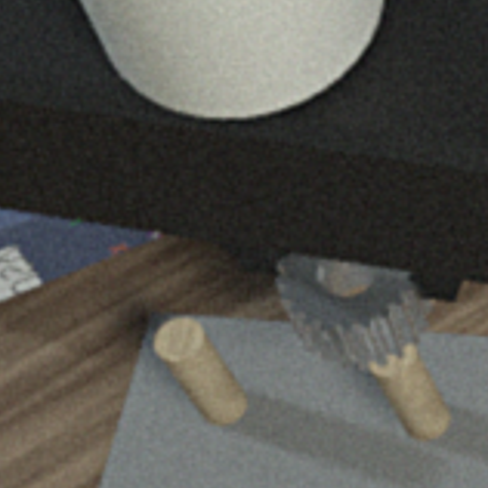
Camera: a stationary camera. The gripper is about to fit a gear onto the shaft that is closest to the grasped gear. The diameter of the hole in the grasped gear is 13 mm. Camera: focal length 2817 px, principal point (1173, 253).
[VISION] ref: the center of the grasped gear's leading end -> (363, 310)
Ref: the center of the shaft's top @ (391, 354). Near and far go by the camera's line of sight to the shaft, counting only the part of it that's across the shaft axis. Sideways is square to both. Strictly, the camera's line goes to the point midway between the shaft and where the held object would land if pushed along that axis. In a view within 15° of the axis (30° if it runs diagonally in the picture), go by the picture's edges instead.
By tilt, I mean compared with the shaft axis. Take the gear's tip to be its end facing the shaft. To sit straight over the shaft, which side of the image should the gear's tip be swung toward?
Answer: Right

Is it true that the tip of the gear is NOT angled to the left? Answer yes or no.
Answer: no

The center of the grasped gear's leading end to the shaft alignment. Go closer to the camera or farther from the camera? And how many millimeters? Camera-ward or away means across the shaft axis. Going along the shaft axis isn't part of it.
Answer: 1 mm farther

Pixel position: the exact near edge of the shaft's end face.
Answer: (401, 373)

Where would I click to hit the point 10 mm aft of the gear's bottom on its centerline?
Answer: (355, 289)

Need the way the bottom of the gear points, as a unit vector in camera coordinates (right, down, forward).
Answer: [-0.06, 0.49, 0.87]

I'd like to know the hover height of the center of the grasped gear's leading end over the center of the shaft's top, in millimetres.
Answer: 23

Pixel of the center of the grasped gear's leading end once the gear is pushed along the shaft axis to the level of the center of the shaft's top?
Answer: (390, 357)

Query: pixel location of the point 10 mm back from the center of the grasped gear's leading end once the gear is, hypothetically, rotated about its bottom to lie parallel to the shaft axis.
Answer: (352, 289)

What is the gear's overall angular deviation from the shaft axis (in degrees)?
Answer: 4.2
